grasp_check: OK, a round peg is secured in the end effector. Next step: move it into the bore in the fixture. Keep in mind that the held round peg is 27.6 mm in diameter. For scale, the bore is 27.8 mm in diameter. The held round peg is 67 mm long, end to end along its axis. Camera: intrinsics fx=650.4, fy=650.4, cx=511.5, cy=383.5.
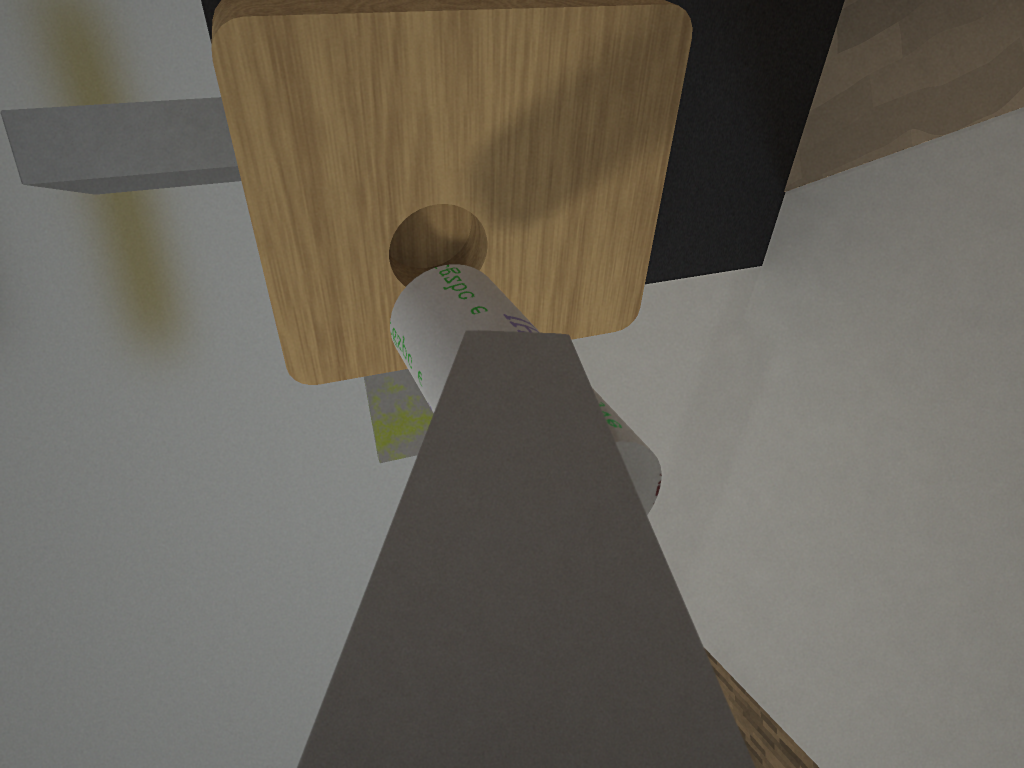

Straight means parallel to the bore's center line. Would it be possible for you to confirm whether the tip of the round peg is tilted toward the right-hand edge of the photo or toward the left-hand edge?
It is tilted toward the left-hand edge.
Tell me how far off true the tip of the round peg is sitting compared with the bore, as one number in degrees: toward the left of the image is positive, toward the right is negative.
7°
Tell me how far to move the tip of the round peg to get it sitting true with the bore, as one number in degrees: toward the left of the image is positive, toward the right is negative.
-7°
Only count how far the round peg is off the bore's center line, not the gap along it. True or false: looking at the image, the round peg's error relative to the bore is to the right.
False
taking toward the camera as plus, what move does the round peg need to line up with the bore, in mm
-3 mm
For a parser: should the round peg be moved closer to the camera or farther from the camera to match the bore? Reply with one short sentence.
It should be moved farther from the camera.
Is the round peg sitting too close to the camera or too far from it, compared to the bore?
Too close
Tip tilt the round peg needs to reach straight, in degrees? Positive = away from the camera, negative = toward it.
-2°
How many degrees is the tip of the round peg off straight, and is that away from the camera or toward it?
2°, away from the camera
